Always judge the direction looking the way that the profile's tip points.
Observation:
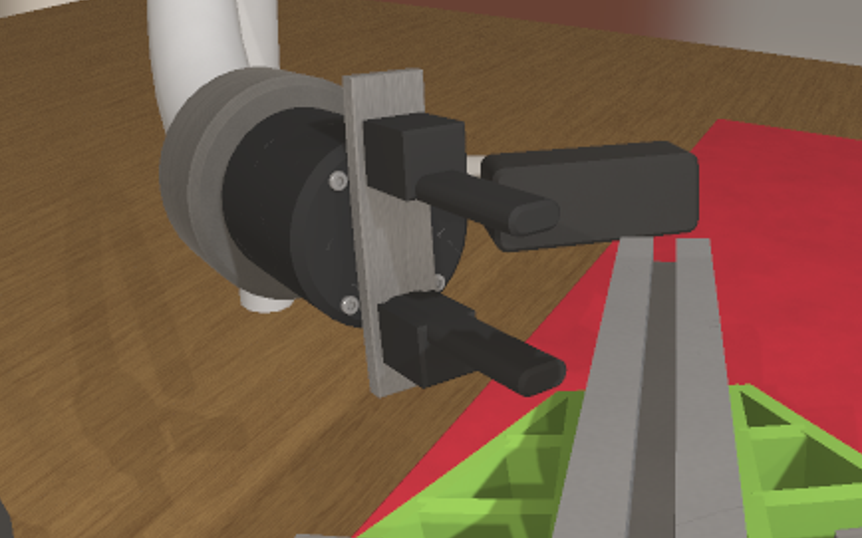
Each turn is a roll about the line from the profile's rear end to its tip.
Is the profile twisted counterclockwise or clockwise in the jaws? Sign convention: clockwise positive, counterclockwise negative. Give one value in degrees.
2.6
